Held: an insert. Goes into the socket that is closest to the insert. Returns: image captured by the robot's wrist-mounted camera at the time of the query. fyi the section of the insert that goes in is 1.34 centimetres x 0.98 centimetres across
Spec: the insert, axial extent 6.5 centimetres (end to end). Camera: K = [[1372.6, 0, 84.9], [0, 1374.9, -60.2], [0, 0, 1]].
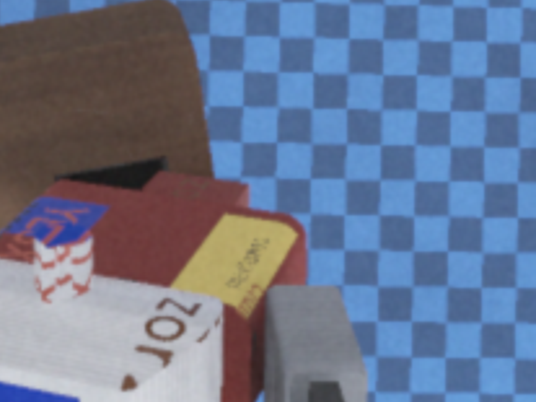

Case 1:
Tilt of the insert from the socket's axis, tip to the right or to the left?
Right

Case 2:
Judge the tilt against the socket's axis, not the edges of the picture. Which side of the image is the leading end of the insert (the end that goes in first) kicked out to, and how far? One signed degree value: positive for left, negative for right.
-23°

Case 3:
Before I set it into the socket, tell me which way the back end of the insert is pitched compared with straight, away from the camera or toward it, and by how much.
Toward the camera by 9°

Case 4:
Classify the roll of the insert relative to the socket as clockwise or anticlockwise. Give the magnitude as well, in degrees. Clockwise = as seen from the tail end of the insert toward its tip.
9° clockwise

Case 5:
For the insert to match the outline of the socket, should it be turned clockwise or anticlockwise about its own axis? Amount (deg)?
9° anticlockwise

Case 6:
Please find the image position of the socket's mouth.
(117, 205)

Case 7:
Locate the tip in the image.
(204, 208)

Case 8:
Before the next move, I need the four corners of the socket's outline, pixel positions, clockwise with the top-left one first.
(59, 178), (162, 160), (173, 232), (72, 249)

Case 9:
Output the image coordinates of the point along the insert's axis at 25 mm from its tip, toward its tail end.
(147, 280)

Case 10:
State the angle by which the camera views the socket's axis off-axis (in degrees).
27

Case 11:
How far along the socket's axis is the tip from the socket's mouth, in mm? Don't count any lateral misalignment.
3.1 mm

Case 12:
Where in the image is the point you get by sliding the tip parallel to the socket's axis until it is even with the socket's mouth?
(201, 198)
